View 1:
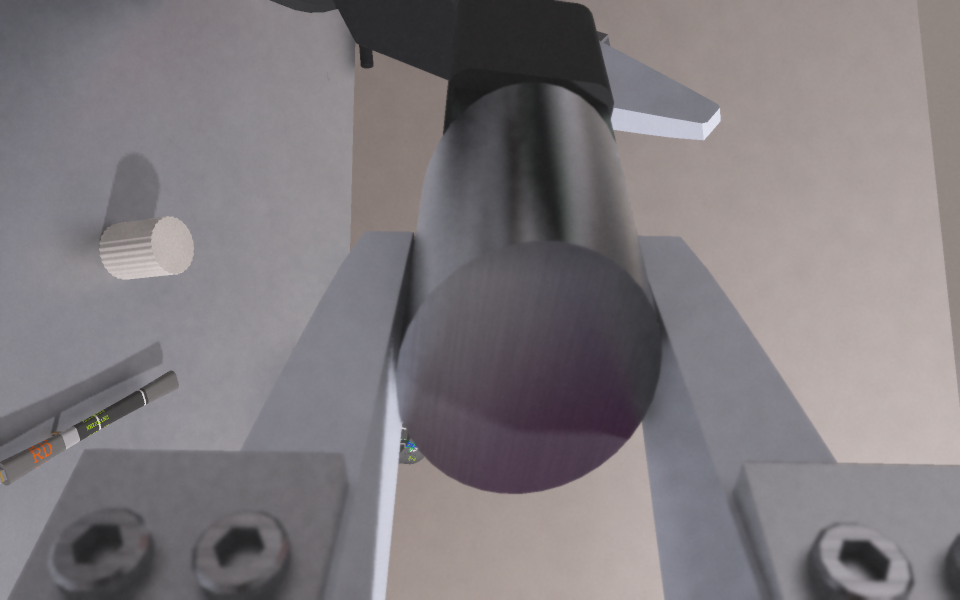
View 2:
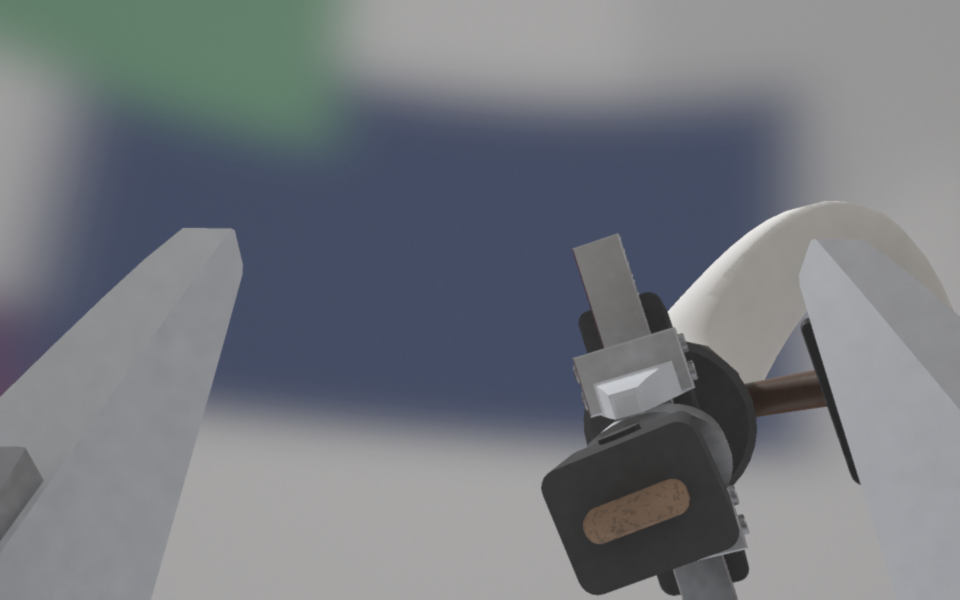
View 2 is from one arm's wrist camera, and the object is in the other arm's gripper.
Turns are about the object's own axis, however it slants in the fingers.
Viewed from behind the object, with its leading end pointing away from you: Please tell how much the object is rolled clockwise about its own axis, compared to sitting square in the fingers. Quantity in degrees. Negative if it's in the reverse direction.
6
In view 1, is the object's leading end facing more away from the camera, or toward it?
away
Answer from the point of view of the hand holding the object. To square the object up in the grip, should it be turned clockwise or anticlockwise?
anticlockwise
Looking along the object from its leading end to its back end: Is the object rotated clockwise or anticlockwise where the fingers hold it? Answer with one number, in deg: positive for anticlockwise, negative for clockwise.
6
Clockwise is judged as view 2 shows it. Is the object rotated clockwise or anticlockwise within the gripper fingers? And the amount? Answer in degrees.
6 degrees anticlockwise
